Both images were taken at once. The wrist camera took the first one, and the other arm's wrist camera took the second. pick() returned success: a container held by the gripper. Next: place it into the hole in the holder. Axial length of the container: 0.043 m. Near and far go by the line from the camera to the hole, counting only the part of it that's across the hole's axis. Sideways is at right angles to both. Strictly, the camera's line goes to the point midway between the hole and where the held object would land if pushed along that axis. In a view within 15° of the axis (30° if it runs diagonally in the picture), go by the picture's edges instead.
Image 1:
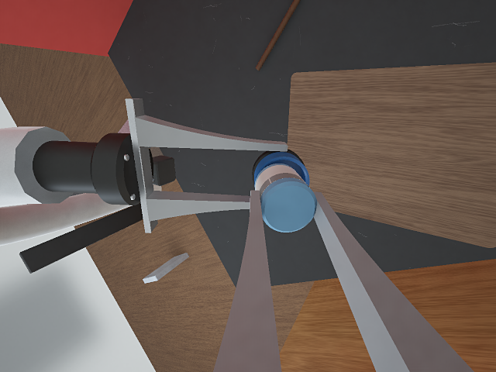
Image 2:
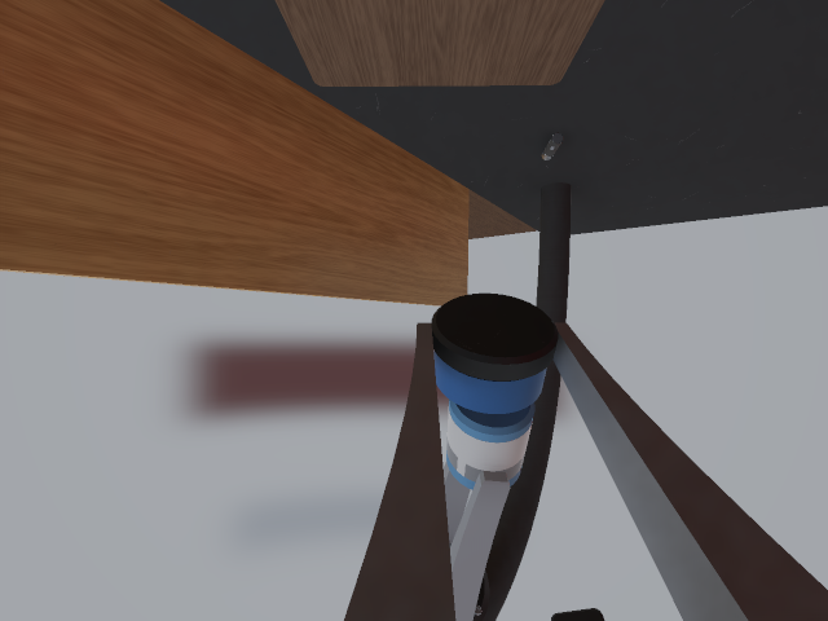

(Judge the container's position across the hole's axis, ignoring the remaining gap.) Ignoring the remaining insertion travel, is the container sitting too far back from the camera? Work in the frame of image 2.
No.

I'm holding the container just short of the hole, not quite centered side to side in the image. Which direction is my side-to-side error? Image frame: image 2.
Rightward.

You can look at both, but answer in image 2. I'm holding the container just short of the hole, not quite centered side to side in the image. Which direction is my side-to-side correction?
Leftward.

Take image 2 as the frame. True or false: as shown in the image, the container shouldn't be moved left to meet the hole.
False

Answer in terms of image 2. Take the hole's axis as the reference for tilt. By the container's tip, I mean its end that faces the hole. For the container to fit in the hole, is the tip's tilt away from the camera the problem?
No

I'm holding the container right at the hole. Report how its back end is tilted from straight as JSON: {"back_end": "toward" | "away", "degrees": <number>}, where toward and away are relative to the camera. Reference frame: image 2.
{"back_end": "away", "degrees": 2.8}

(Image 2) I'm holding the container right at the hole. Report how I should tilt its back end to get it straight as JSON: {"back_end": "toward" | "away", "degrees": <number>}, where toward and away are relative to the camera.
{"back_end": "toward", "degrees": 2.8}
